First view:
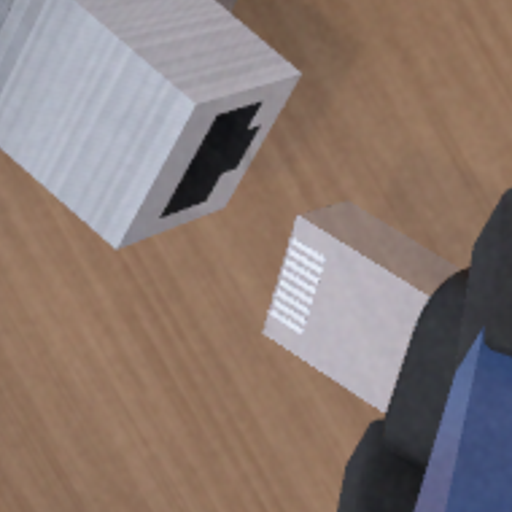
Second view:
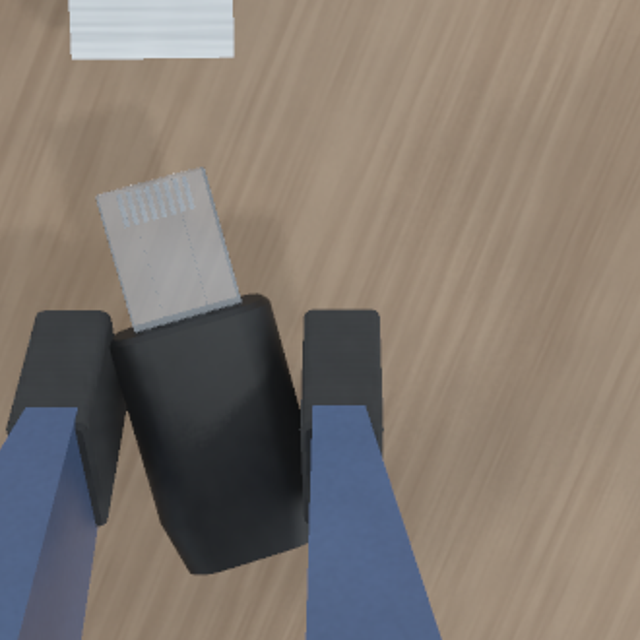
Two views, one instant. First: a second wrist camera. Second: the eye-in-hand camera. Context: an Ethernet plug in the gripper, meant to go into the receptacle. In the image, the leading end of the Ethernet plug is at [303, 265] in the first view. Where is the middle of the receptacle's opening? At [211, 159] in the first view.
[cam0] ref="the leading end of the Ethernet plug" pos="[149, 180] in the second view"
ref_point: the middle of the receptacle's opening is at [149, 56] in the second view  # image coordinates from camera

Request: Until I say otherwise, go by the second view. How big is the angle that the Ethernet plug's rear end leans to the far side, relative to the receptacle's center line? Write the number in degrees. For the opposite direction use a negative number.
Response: -6

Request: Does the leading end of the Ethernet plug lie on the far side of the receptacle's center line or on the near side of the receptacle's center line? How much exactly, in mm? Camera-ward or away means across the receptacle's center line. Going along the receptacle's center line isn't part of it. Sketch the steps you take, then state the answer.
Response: The second view: tip at [149, 180], receptacle at [149, 56]
The first view: tip at [303, 265], receptacle at [211, 159]
Let g be the gap along the axis, d the offset away from the second view's camera, and s the offset to the right in the second view
s ≈ -0.5 mm
In the second view it looks 12.9 mm out along the axis: 1.0 g - 0.02 d = 12.9
In the first view it looks 1.7 mm across the axis (down is positive): -0.58 d - 0.81 s = 1.7
Solving: g = 12.9 mm, d = -2.2 mm
Answer: Near side, 2.2 mm

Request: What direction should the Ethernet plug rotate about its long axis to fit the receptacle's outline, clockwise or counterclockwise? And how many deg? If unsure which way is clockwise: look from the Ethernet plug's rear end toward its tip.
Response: Clockwise, 1 degree

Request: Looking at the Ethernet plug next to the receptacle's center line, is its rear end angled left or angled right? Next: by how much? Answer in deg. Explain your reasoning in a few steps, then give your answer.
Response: Tip at [149, 180]
30 mm back along its center line: [225, 448]
If it were straight, that would be at [159, 451]
The difference has a component of 65.7 px right
At about 9.2 px/mm, that's 65.7 / 9.2 = 7.1 mm
Its rear end leans asin(7.1 / 30) = 14° that way, so its tip points left
Answer: Right, 14 degrees
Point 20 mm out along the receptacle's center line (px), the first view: [382, 306]
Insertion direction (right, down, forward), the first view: [-0.76, -0.63, 0.13]
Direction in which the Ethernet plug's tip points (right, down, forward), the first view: [-0.82, -0.47, 0.33]
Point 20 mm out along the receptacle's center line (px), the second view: [156, 243]
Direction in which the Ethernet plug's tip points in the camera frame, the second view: [-0.26, -0.96, -0.11]
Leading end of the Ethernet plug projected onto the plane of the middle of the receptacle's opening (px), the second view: [145, 57]
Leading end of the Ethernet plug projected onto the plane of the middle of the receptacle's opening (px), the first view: [193, 170]
